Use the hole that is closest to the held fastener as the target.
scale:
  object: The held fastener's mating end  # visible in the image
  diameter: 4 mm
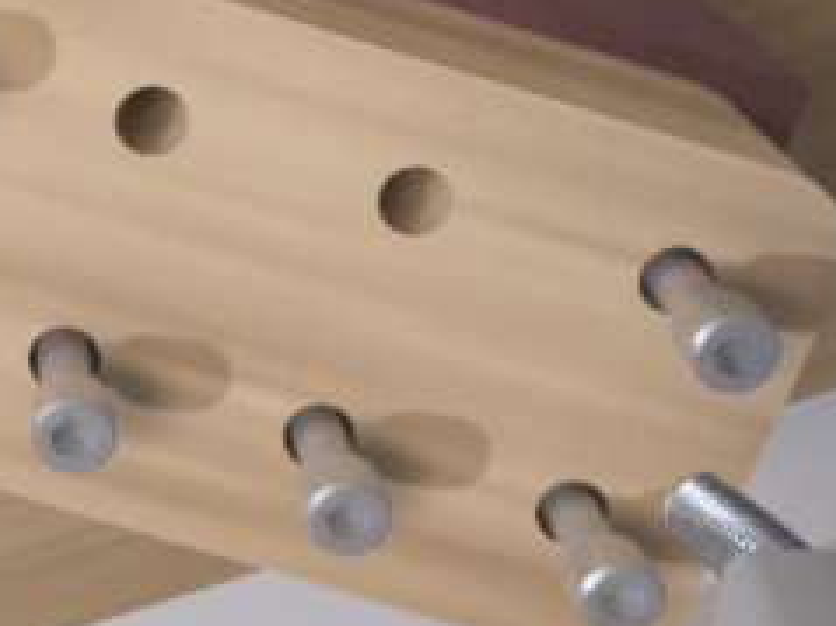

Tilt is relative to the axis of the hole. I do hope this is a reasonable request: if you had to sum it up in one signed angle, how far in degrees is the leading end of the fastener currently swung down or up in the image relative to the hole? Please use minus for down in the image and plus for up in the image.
-13.4°

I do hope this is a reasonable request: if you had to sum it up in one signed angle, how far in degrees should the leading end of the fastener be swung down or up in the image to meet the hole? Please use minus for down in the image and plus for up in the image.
+13.4°

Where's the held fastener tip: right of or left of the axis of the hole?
Right

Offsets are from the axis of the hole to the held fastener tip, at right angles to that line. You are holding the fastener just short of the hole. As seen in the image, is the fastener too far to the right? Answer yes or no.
Yes

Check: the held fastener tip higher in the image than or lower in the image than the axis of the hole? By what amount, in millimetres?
Higher, 4.6 mm
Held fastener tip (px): (702, 509)
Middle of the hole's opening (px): (415, 201)
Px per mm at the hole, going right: 13.6
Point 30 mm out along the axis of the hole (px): (546, 428)
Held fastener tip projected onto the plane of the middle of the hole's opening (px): (456, 145)
